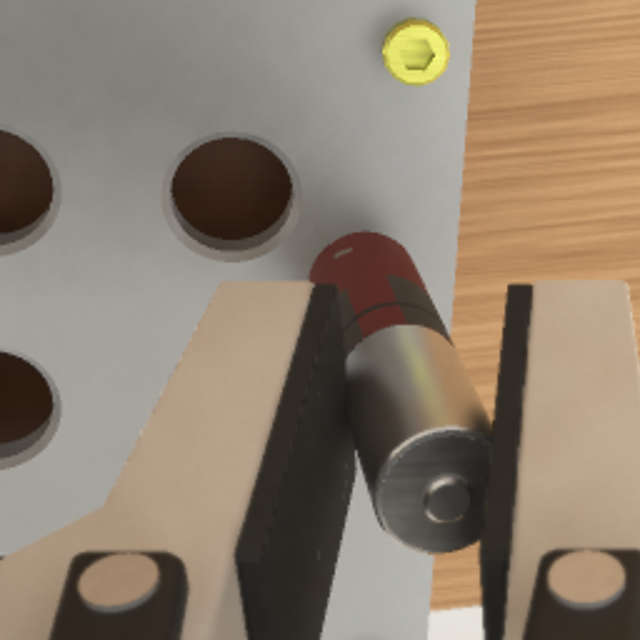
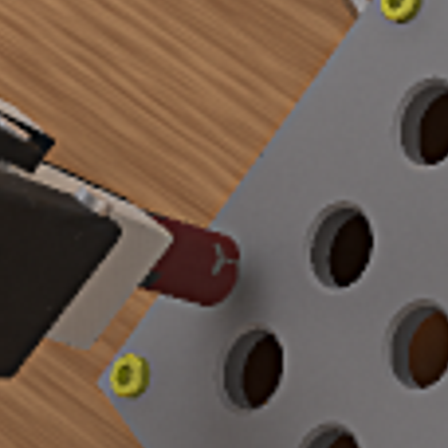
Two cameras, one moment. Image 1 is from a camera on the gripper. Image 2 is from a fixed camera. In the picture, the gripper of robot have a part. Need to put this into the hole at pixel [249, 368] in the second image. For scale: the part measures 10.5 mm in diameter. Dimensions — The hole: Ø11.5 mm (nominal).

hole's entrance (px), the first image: (232, 197)
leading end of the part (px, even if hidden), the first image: (362, 281)
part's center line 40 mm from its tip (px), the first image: (435, 469)
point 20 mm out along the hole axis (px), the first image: (234, 267)
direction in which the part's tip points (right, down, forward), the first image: [-0.29, -0.32, 0.90]
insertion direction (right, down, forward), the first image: [-0.24, -0.31, 0.92]
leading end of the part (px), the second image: (216, 270)
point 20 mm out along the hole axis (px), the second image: (138, 345)
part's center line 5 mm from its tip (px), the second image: (188, 262)
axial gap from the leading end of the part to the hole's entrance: 3.5 mm
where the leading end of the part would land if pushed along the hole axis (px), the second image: (234, 275)
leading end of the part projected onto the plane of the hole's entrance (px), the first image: (359, 269)
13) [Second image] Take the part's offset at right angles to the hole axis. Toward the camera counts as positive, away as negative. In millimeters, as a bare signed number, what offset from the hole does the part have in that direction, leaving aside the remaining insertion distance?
-7.2
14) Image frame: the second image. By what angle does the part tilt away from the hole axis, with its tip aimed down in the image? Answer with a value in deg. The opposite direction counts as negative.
2
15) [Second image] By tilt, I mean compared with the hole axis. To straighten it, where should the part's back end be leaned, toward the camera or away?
It should be leaned toward the camera.
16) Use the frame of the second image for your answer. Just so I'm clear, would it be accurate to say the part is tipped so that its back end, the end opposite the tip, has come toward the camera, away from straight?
No
